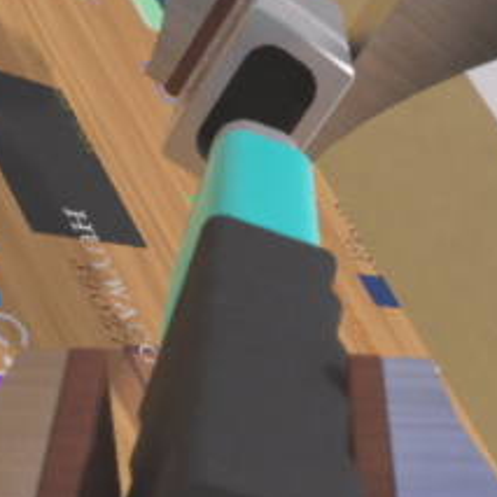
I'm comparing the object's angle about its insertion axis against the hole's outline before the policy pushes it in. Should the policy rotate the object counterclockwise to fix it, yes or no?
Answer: No.
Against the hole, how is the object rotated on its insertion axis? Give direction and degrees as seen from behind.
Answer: Anticlockwise 14.2°
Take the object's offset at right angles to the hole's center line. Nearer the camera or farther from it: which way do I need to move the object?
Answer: Nearer the camera.
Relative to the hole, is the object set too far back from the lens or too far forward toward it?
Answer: Too far back from the lens, 2 mm.
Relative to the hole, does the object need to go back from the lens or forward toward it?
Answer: Forward toward the lens, 2 mm.
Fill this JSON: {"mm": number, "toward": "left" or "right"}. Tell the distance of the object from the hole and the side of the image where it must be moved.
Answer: {"mm": 1, "toward": "right"}
